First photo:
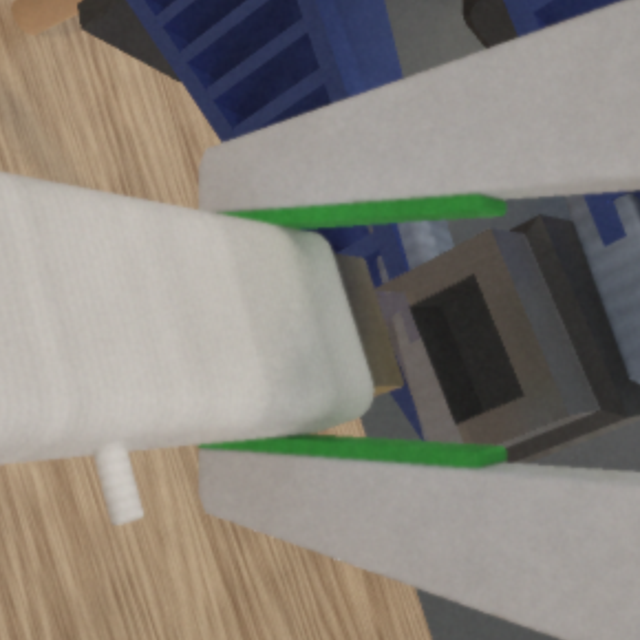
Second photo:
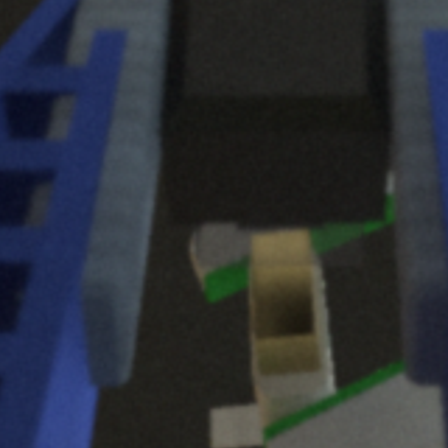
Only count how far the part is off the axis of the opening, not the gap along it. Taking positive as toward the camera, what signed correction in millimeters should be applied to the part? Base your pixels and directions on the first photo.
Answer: +1 mm
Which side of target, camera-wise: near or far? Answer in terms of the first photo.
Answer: Far.
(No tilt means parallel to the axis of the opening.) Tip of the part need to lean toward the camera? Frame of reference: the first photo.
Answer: Yes
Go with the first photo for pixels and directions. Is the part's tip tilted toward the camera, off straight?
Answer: No.
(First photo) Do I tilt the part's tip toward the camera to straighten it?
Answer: Yes.
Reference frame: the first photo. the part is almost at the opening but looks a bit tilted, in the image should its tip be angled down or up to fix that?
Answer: its tip should be angled up.
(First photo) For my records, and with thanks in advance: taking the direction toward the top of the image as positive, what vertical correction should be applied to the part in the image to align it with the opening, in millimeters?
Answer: -2 mm
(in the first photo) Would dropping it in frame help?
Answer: Yes
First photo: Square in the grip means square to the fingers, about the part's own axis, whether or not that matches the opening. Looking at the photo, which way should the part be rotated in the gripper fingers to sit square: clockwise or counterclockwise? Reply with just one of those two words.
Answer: clockwise
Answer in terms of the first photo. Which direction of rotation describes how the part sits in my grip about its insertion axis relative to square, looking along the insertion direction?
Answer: Counterclockwise
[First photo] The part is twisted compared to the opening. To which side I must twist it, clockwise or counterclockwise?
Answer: Counterclockwise
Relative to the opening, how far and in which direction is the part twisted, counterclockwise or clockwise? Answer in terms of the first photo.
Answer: It's twisted 4° clockwise.
